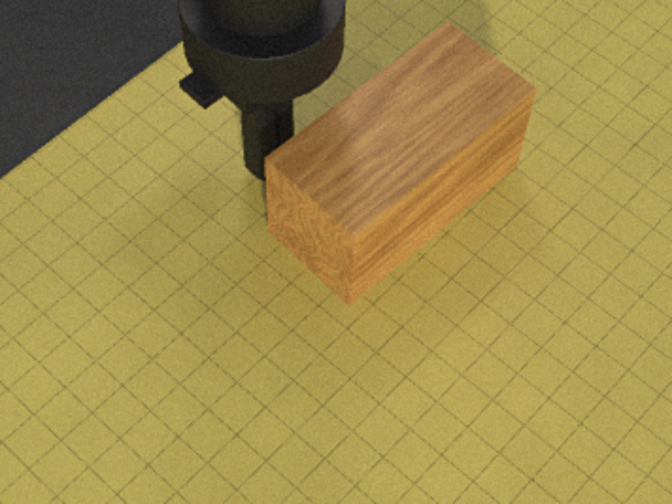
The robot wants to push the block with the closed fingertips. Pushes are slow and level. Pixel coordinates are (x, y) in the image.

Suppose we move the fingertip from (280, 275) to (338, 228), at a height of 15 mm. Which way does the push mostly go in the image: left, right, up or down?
right

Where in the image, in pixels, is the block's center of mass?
(399, 162)

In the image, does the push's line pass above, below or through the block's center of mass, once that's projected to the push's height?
Through it

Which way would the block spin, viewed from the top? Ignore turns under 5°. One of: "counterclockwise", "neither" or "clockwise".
neither
